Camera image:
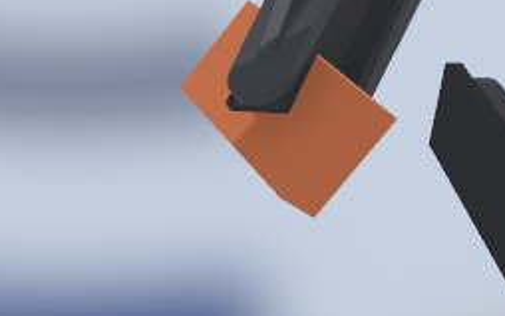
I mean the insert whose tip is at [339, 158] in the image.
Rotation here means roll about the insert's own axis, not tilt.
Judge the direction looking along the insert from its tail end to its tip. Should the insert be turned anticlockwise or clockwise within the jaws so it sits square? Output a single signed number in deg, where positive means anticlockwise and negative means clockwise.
16
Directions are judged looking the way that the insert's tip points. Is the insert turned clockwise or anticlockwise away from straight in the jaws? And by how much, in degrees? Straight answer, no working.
16° clockwise
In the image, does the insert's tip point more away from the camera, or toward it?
toward
